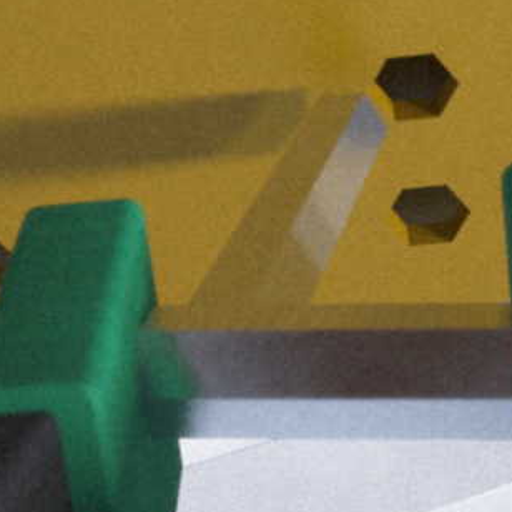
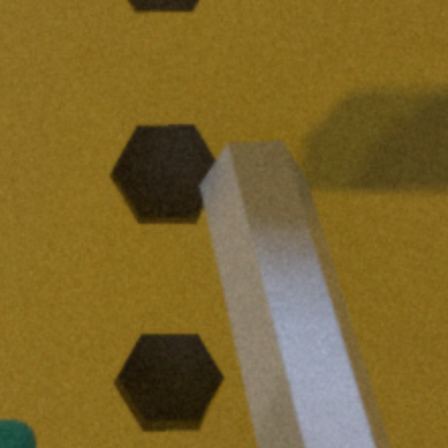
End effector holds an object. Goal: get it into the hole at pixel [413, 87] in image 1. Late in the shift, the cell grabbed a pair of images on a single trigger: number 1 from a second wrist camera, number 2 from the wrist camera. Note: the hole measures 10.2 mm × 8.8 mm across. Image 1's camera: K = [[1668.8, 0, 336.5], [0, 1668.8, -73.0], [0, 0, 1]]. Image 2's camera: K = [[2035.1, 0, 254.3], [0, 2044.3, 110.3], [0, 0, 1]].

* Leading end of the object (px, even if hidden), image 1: (346, 128)
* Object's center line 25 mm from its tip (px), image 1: (305, 203)
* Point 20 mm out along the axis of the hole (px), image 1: (426, 208)
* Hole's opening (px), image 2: (166, 174)
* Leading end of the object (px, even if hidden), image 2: (252, 179)
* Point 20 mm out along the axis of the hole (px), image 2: (154, 209)
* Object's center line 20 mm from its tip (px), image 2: (288, 312)
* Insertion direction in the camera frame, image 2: [0.00, -0.10, 0.99]
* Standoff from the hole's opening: 5.6 mm
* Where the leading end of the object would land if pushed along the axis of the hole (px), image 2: (253, 170)
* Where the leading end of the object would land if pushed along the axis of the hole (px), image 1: (344, 96)
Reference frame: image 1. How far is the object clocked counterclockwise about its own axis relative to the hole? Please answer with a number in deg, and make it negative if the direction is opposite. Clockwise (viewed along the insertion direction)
-1
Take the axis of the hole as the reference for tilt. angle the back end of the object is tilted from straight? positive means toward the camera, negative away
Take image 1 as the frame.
+23°
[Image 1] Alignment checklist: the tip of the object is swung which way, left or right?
right
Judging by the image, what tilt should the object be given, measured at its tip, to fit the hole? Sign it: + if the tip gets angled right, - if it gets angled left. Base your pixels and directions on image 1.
-9°
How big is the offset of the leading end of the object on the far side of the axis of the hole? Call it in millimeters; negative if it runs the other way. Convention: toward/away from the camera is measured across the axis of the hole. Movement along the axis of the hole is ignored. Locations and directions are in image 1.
0.5
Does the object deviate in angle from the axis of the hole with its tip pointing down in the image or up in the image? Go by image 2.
Up
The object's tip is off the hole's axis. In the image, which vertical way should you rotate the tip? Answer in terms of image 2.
Down
